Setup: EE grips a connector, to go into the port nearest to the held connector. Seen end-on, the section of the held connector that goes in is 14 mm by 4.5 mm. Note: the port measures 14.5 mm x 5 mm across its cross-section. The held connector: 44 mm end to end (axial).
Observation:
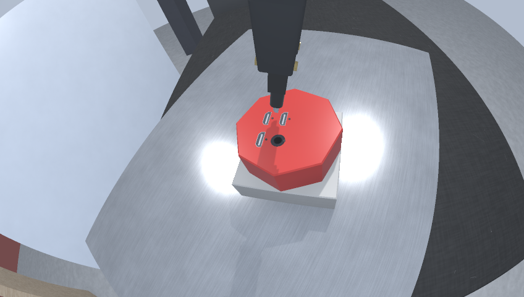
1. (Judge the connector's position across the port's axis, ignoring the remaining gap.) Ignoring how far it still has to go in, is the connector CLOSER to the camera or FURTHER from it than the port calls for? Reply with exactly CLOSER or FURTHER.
FURTHER

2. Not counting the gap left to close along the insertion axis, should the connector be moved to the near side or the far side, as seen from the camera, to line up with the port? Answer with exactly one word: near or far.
near

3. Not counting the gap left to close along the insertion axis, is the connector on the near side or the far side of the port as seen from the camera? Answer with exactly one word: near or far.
far

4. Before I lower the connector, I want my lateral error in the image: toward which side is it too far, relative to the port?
The left.

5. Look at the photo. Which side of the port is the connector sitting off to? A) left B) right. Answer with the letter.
A

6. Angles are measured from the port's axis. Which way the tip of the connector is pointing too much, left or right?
It points too much to the left.

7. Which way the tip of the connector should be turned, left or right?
It should be turned to the right.

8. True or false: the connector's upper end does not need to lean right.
true

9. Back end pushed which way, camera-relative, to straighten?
Away from the camera.

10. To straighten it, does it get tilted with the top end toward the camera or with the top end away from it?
Top away
